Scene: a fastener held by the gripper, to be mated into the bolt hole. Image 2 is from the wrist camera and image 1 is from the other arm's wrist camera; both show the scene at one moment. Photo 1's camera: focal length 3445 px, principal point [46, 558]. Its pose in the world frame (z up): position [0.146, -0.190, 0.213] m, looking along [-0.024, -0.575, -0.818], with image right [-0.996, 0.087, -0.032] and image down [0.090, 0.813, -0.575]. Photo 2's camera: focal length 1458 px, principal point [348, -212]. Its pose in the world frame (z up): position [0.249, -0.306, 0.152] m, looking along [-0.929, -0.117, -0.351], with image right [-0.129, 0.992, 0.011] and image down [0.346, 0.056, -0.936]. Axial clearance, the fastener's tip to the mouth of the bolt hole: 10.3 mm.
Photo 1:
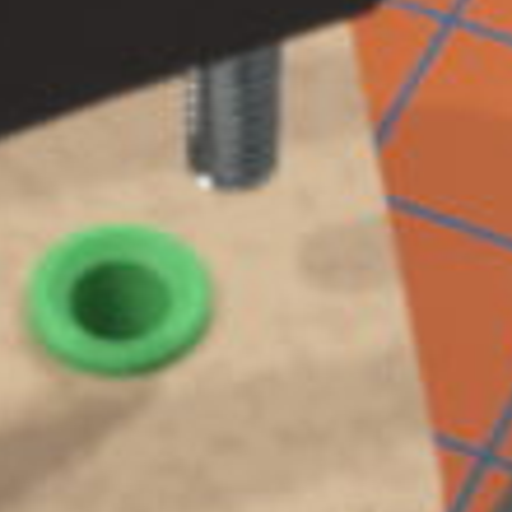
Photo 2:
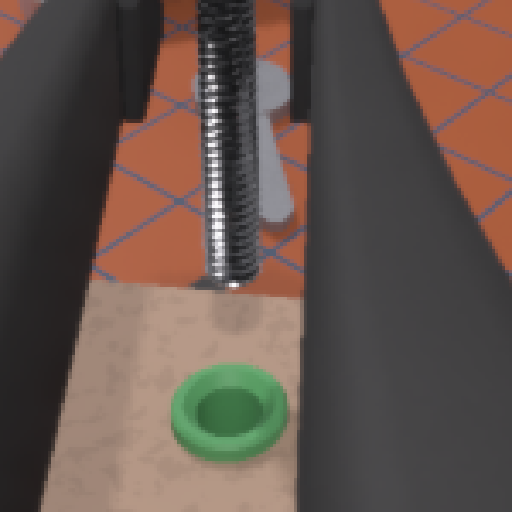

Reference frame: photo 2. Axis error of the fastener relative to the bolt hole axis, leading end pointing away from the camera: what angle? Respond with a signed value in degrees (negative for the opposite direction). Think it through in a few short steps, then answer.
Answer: Leading end at [233, 271]
30 mm back along its center line: [225, 16]
If it were straight, that would be at [228, 16]
The difference has a component of 0.5 px away from the camera
At about 5.13 px/mm, that's 0.5 / 5.13 = 0.1 mm
Its top leans asin(0.1 / 30) = 0° that way
So: 0
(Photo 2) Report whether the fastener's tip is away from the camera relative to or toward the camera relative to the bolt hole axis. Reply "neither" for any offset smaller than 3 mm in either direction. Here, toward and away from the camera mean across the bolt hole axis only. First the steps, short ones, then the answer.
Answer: Photo 2: leading end at [233, 271], bolt hole at [229, 402]
Photo 1: leading end at [232, 161], bolt hole at [119, 288]
Let g be the gap along the axis, d the offset away from photo 2's camera, and s the offset to the right in photo 2
s ≈ 0.7 mm
In photo 2 it looks 12.5 mm out along the axis: 0.73 g + 0.69 d = 12.5
In photo 1 it looks 7.3 mm across the axis (right is positive): 0.96 d + 0.3 s = 7.3
Solving: g = 10.1 mm, d = 7.4 mm
So: away
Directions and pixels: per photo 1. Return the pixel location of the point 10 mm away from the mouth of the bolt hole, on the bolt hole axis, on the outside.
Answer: [116, 185]
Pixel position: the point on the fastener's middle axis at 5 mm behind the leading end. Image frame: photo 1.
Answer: [233, 106]
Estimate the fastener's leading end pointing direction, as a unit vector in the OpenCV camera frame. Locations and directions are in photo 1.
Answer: [0.03, 0.58, 0.81]
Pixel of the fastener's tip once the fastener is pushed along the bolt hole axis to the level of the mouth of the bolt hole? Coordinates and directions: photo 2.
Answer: [234, 350]
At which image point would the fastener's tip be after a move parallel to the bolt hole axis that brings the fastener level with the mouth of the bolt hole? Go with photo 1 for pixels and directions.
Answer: [230, 267]
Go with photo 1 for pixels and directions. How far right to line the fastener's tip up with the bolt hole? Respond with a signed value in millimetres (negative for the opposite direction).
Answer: -7.2
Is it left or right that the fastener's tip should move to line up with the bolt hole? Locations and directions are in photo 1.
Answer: left
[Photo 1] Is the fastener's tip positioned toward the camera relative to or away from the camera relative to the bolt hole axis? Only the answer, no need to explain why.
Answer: away
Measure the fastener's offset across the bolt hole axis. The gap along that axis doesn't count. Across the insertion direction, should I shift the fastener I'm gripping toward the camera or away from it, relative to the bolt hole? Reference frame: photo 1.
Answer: I should shift it toward the camera.
